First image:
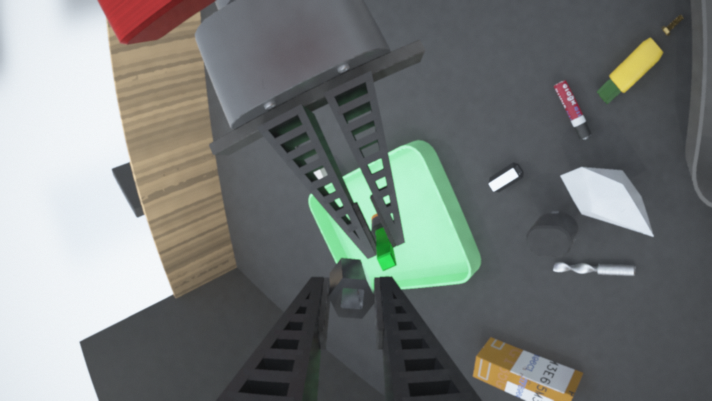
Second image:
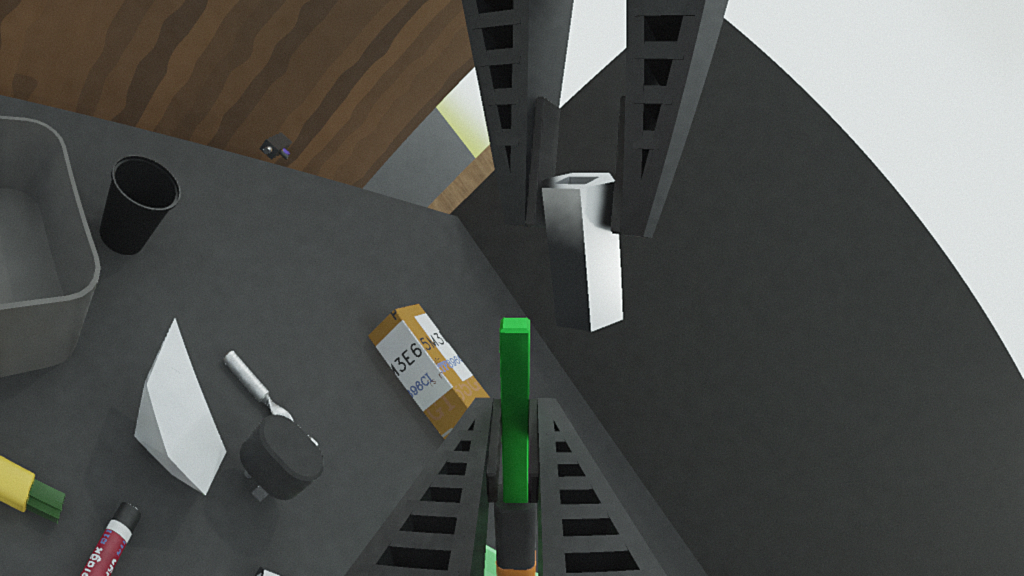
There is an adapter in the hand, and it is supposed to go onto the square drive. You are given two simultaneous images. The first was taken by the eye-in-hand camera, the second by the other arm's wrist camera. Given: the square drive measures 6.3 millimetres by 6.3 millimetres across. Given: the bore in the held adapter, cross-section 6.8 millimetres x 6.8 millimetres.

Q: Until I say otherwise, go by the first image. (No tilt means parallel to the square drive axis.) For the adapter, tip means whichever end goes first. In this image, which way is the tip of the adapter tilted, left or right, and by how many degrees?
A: Left, 5.8 degrees

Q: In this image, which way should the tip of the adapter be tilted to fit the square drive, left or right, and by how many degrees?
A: Right, 5.8 degrees

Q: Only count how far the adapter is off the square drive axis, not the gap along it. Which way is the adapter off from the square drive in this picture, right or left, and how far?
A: Left, 14 mm

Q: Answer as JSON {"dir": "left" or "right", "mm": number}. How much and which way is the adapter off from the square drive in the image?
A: {"dir": "left", "mm": 14}

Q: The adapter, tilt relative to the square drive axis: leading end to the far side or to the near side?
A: far side

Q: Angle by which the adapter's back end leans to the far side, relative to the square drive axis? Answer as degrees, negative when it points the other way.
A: -3.8

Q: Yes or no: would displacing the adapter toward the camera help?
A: Yes

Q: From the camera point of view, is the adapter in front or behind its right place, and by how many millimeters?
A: Behind, 5 mm

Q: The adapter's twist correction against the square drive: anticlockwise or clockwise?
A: The twist correction is anticlockwise.

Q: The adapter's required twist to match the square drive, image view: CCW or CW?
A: CCW
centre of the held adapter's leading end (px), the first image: [349, 274]
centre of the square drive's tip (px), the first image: [386, 262]
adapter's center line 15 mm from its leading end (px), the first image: [350, 286]
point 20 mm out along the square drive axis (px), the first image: [388, 279]
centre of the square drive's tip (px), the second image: [514, 322]
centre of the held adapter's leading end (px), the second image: [588, 315]
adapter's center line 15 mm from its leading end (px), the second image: [582, 246]
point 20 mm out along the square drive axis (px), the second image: [514, 231]
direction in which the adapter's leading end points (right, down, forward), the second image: [0.12, 0.92, 0.38]
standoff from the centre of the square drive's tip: 3 mm
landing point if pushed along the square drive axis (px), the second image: [587, 328]
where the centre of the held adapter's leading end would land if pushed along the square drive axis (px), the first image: [349, 272]
